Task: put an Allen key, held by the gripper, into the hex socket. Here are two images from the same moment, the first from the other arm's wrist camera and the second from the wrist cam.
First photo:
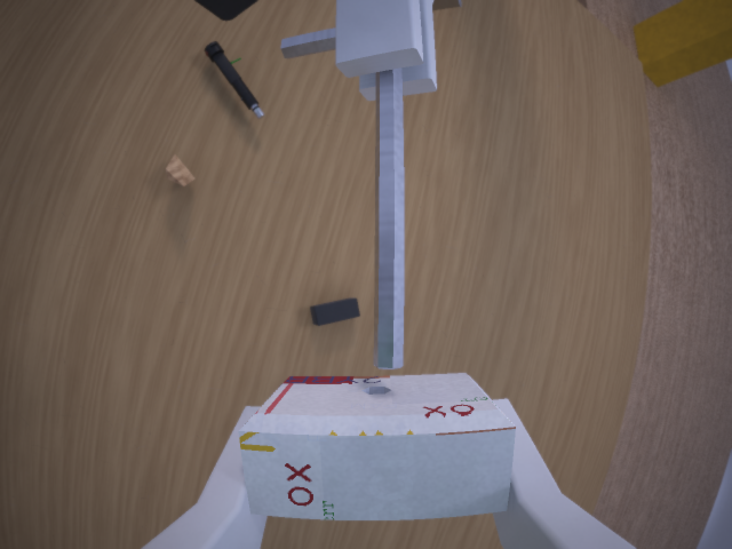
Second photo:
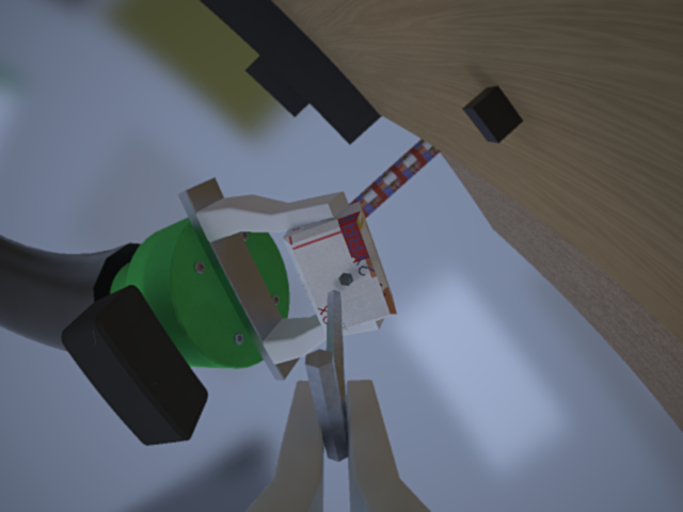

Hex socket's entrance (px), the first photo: [376, 390]
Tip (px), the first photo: [388, 367]
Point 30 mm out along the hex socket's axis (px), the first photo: [372, 206]
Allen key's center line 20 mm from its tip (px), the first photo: [389, 234]
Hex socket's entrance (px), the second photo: [346, 279]
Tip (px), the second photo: [334, 295]
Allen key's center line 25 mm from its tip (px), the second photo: [335, 342]
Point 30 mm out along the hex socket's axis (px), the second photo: [345, 329]
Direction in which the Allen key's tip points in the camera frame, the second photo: [-0.02, -0.37, 0.93]
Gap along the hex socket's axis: 5.0 mm
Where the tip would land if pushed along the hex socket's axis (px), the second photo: [334, 288]
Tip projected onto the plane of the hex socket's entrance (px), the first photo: [388, 398]

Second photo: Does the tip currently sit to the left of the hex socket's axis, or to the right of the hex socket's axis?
Left

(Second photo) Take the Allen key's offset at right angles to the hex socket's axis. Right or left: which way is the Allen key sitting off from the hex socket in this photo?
left

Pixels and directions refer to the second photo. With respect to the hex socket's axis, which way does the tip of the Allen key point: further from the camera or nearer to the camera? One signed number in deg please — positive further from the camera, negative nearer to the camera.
-1

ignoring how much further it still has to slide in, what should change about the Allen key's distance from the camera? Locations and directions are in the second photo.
make it closer

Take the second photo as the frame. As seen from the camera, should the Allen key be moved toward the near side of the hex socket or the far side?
near

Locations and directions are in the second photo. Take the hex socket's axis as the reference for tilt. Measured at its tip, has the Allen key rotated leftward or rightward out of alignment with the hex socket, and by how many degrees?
Leftward, 3°

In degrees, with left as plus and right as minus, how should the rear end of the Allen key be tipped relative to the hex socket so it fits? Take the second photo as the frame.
+3°

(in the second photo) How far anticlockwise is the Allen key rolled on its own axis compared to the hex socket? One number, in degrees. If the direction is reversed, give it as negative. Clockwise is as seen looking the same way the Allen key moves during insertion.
-13

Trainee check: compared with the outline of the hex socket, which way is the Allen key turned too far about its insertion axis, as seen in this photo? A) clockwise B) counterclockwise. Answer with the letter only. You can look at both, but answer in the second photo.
A

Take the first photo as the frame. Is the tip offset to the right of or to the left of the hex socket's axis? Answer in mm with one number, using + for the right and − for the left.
1.8

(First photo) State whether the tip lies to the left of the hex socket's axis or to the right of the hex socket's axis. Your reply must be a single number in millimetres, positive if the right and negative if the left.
1.8

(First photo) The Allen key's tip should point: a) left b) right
b
